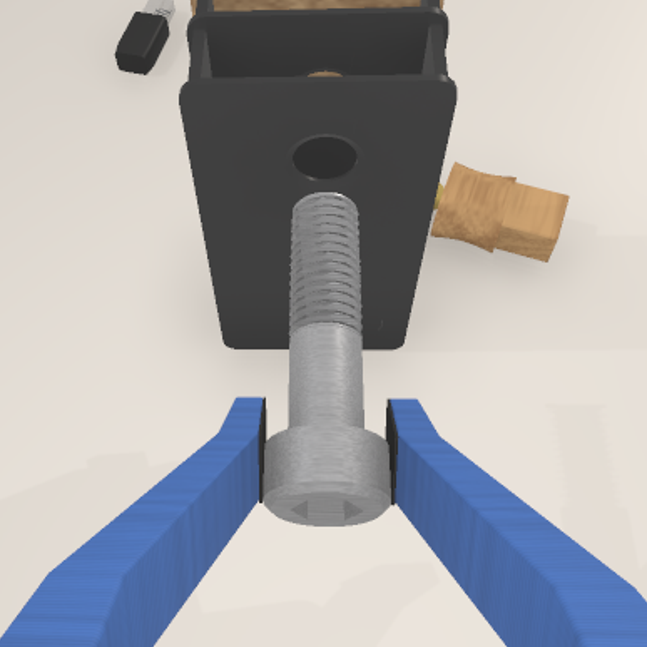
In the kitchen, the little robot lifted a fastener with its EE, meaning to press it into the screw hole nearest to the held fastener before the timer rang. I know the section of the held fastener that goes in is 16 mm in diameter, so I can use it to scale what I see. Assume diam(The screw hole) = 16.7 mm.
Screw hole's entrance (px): [324, 163]
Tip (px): [324, 212]
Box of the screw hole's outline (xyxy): [292, 140, 357, 184]
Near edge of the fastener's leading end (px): [324, 192]
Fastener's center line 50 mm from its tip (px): [326, 403]
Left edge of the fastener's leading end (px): [294, 212]
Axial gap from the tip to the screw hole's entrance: 20.8 mm
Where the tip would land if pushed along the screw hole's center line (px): [324, 146]

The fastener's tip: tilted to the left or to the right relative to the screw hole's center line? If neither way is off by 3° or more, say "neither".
neither

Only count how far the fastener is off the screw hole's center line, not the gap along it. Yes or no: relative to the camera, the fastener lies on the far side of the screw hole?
No
